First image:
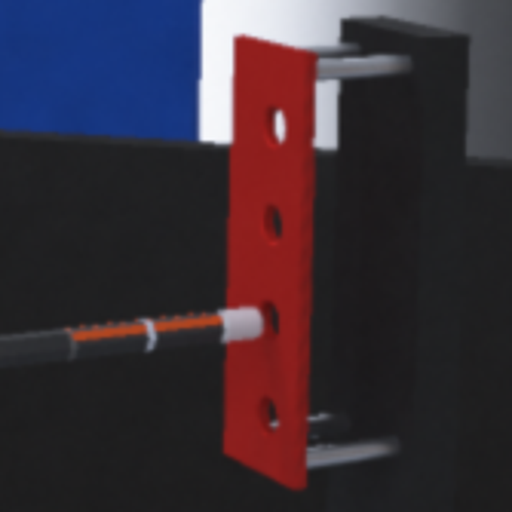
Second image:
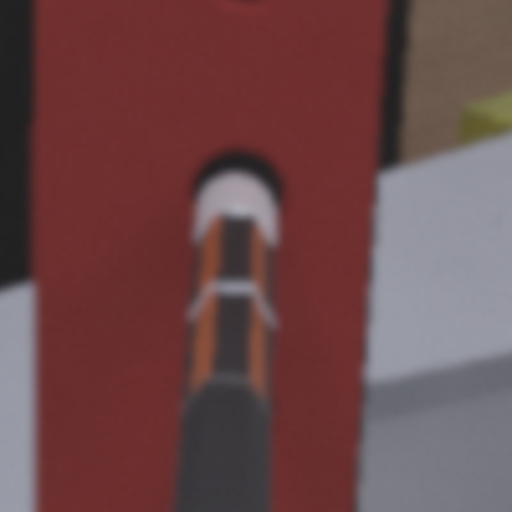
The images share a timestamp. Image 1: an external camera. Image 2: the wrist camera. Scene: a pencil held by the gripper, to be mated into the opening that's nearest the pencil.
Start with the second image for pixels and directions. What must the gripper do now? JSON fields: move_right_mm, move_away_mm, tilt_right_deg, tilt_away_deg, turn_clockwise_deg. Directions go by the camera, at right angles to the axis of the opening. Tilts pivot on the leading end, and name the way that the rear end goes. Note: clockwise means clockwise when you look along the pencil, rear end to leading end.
{"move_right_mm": 0.2, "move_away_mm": -0.1, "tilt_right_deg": 0, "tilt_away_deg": 0, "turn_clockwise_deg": 0}
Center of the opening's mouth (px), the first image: [268, 320]
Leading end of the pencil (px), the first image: [257, 322]
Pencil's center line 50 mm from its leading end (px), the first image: [77, 343]
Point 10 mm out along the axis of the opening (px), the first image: [233, 324]
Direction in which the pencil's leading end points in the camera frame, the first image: [0.87, -0.05, 0.49]
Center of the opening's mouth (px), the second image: [237, 196]
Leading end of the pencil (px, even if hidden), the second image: [235, 207]
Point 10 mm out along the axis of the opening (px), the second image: [236, 229]
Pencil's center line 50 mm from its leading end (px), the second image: [227, 402]
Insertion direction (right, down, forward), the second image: [-0.09, -0.45, 0.89]
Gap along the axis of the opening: 3.1 mm
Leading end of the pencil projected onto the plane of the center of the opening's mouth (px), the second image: [236, 197]
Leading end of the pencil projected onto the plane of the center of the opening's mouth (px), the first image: [268, 320]
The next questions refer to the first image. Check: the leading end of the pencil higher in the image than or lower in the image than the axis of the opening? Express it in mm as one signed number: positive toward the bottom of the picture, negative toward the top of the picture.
0.1
